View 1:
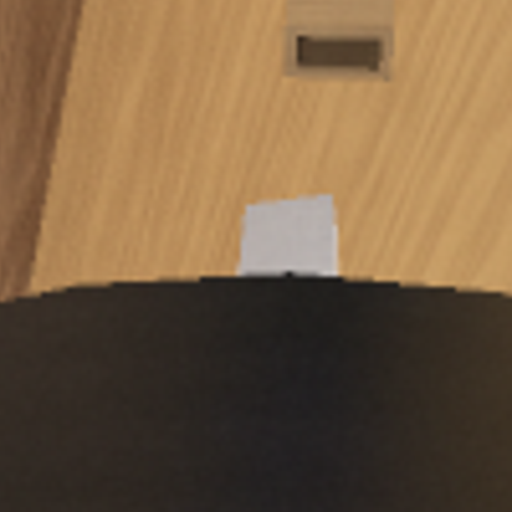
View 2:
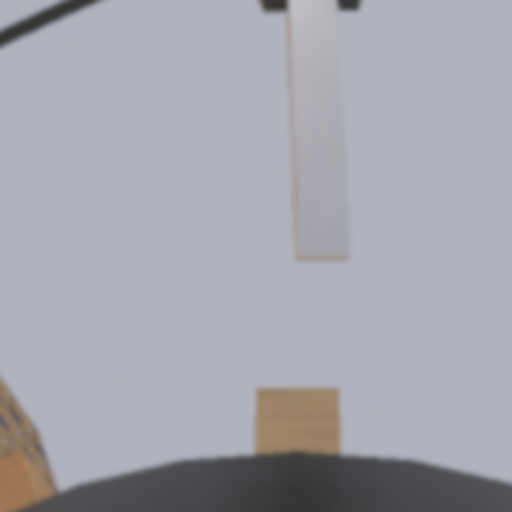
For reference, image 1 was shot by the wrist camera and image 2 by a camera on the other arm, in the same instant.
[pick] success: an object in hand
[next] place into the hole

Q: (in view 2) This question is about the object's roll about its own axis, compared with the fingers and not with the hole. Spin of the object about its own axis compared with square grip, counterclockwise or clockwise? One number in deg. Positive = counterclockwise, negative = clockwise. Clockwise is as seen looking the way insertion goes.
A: 9

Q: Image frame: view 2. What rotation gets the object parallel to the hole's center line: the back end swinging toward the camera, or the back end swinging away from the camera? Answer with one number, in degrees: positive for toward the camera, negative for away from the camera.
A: -25

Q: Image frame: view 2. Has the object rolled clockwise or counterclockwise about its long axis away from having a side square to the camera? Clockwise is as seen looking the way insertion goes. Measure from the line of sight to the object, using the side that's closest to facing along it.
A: Counterclockwise

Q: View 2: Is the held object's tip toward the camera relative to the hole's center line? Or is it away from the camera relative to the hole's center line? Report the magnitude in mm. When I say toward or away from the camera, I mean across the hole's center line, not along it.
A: 0.1 mm toward

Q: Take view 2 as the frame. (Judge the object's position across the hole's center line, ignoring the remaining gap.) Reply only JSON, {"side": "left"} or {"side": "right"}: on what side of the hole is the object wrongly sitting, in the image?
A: {"side": "right"}

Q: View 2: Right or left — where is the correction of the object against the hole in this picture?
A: Left

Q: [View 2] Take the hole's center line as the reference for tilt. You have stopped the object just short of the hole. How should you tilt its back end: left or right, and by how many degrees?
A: Right, 2°

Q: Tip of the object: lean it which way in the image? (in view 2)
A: Left

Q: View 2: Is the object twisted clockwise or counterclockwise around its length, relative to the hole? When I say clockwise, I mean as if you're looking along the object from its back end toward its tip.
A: Counterclockwise

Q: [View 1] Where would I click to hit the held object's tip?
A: x=291, y=218

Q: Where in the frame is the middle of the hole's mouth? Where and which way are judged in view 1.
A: x=339, y=53

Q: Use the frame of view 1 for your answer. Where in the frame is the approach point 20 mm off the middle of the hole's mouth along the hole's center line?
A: x=335, y=158

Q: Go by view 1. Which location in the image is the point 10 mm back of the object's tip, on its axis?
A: x=290, y=247

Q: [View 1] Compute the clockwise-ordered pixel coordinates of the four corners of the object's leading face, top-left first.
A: x=245, y=205, x=332, y=193, x=337, y=230, x=251, y=242

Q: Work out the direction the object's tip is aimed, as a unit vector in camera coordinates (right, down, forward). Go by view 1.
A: [0.00, -0.19, 0.98]

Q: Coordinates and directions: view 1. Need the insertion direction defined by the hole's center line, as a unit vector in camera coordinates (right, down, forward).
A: [0.04, -0.59, 0.81]

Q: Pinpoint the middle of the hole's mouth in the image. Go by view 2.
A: x=297, y=401

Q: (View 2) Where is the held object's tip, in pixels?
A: x=322, y=258

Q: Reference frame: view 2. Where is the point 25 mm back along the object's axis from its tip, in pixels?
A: x=317, y=133

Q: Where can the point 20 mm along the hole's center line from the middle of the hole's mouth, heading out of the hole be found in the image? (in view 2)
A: x=297, y=304

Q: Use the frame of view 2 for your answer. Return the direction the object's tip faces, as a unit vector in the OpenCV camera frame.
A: [0.03, 0.98, -0.22]

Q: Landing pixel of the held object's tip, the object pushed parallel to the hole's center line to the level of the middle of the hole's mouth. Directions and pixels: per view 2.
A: x=325, y=400

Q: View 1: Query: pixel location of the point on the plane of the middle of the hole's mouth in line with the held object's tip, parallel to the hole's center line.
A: x=302, y=51
